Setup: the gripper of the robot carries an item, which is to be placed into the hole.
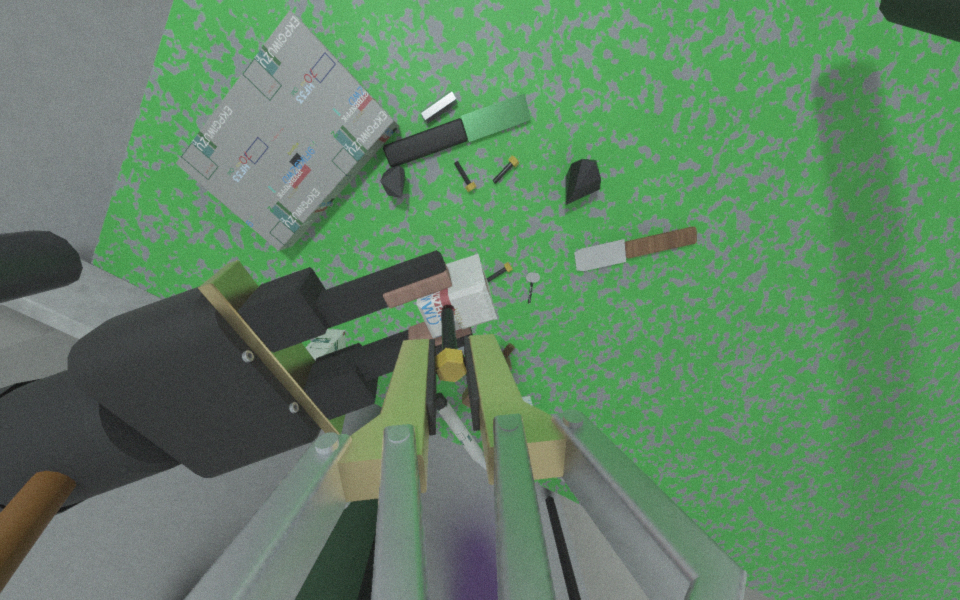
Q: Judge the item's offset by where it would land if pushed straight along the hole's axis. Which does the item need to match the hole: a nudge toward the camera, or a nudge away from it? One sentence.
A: It needs a nudge away from the camera.

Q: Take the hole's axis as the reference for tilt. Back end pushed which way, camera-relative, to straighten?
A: Toward the camera.

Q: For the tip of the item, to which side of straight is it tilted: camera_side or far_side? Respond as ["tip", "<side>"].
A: ["tip", "camera_side"]

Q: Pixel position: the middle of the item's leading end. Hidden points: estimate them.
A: [447, 312]

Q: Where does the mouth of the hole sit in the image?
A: [448, 309]

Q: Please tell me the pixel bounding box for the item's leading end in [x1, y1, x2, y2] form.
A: [440, 307, 453, 318]

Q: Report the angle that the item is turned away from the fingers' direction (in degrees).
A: 13°

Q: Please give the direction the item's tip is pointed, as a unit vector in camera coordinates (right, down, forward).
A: [-0.12, -0.55, 0.83]

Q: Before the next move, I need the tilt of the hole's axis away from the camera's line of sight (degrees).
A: 33°

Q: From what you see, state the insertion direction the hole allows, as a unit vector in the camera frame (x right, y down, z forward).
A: [-0.09, -0.50, 0.86]

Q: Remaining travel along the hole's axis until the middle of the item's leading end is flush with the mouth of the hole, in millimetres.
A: 10 mm

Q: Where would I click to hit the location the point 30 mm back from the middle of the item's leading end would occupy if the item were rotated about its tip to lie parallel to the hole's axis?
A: [448, 362]
